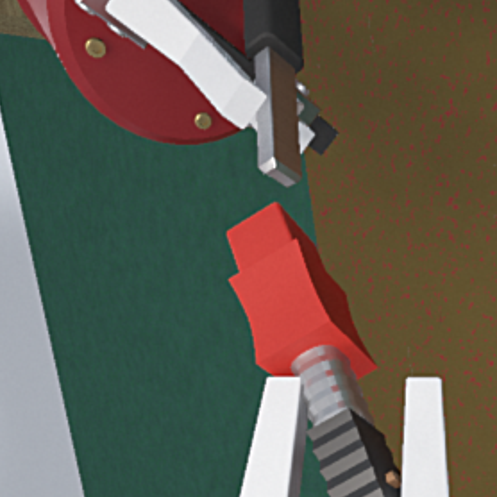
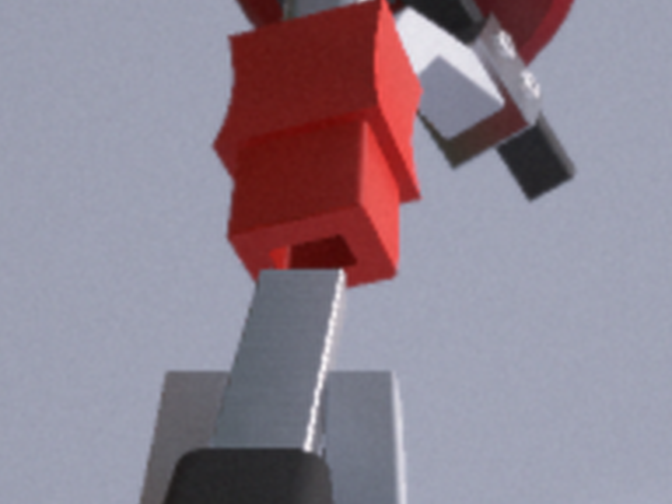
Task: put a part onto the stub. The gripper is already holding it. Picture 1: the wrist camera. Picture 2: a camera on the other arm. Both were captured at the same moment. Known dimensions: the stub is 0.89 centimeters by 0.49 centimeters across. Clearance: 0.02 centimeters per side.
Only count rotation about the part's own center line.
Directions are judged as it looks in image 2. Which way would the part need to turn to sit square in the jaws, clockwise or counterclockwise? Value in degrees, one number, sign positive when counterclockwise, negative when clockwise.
18.8

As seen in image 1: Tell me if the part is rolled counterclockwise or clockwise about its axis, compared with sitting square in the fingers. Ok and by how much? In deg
counterclockwise, 18.8°
